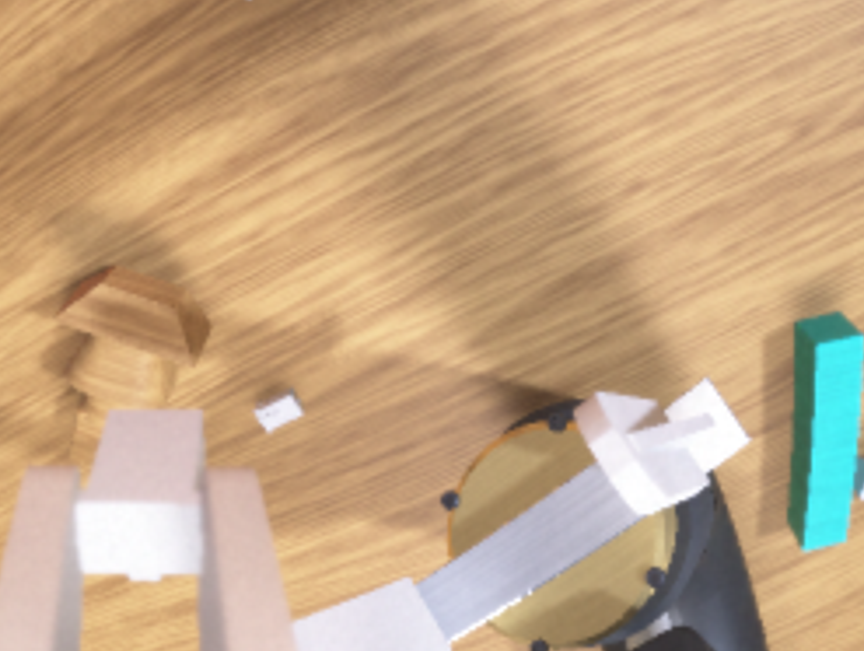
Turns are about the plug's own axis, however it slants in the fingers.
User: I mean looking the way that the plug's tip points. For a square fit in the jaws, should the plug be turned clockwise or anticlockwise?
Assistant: clockwise
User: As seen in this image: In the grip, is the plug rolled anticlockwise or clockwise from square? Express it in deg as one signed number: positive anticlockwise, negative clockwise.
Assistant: 5
